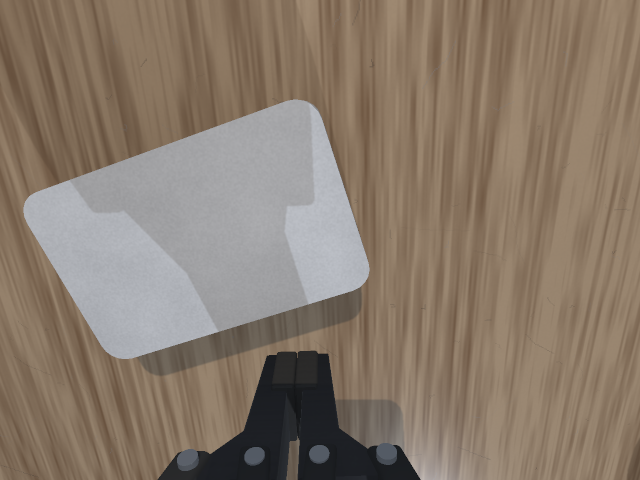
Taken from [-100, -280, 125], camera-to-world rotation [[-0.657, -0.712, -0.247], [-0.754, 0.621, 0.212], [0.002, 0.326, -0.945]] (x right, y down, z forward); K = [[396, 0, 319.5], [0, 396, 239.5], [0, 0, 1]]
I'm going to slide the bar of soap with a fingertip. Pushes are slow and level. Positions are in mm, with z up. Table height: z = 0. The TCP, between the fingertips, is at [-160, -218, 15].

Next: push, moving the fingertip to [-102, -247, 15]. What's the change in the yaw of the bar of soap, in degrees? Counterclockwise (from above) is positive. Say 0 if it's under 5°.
24

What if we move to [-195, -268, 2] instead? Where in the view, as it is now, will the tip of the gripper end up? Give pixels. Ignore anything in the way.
[469, 337]

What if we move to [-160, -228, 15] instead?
[322, 359]
